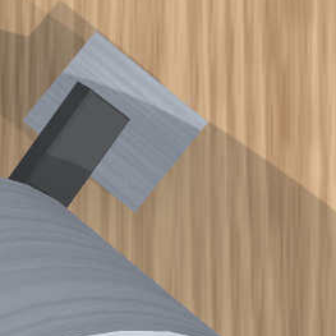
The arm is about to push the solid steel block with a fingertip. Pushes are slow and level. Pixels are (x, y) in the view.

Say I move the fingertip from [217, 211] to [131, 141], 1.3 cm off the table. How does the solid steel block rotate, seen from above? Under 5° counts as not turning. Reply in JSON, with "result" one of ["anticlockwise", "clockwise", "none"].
{"result": "none"}
